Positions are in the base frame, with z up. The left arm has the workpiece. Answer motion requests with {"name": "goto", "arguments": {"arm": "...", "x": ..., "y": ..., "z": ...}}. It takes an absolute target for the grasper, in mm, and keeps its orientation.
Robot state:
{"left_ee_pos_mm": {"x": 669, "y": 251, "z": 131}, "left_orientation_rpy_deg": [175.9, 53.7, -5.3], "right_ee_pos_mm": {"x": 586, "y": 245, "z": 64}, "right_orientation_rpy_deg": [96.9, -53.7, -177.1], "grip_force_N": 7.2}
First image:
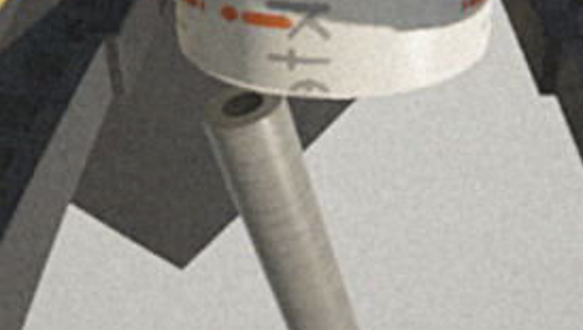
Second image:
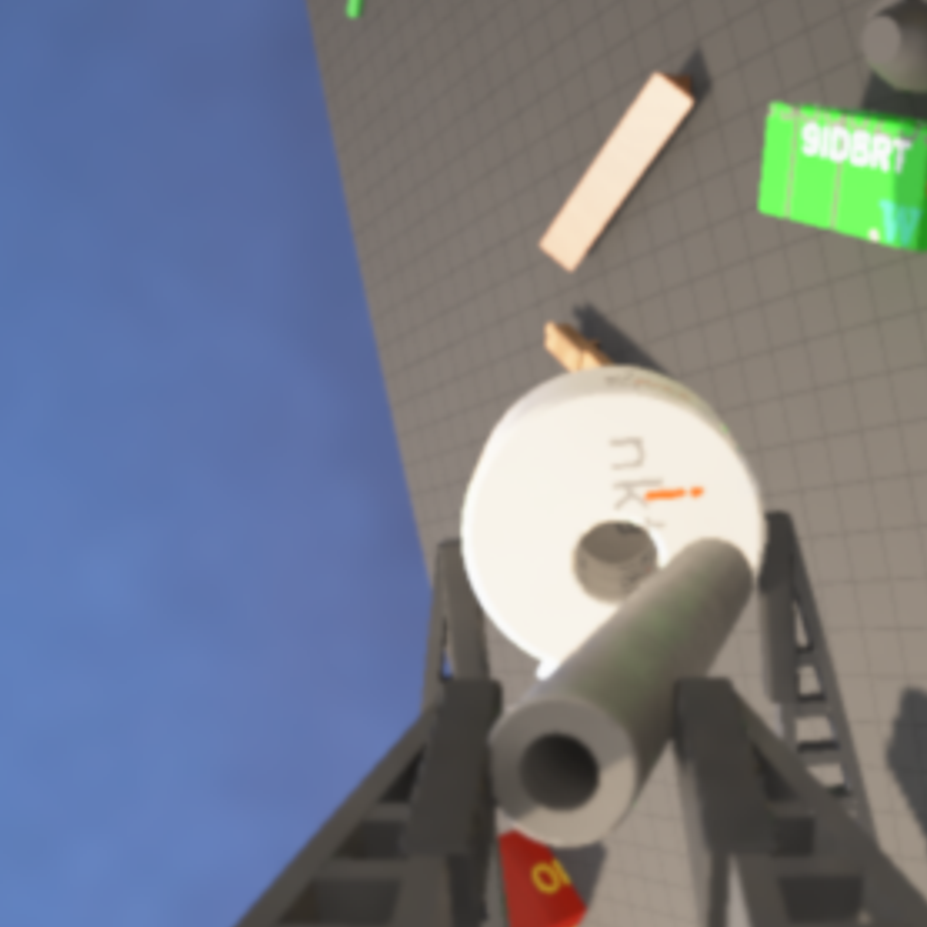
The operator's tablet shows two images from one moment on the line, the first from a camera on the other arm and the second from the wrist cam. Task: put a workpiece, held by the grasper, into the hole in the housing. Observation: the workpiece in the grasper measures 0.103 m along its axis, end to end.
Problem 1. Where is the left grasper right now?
{"x": 669, "y": 251, "z": 131}
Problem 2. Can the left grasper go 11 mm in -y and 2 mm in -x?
{"name": "goto", "arguments": {"arm": "left", "x": 667, "y": 240, "z": 131}}
